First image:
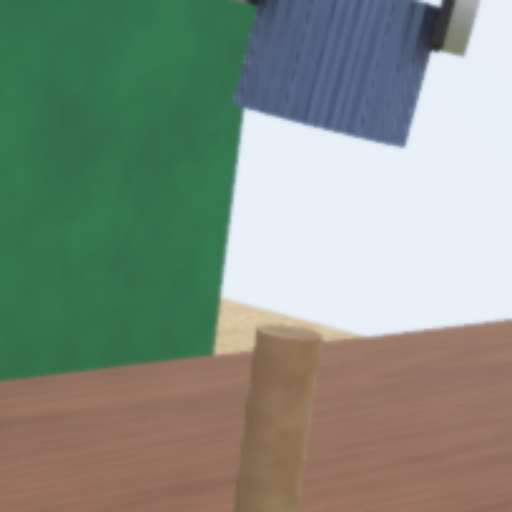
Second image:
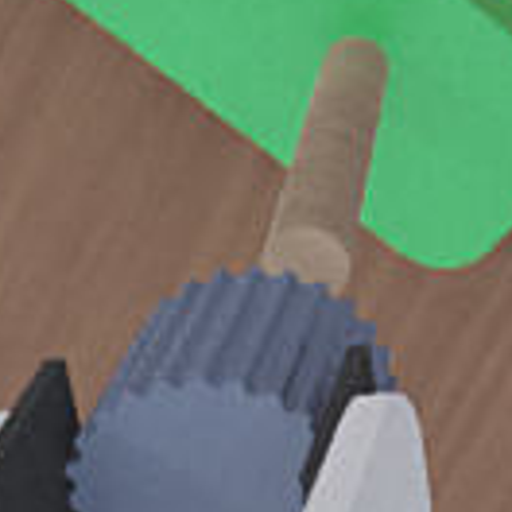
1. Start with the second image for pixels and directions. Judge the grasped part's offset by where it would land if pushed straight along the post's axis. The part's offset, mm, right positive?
-0.8 mm

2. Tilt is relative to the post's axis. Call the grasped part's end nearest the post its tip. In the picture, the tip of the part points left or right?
right

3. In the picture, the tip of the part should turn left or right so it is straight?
left

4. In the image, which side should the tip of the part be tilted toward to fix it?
Left

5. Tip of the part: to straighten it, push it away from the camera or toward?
Away

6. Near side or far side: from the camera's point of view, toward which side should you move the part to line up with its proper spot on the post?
Far side
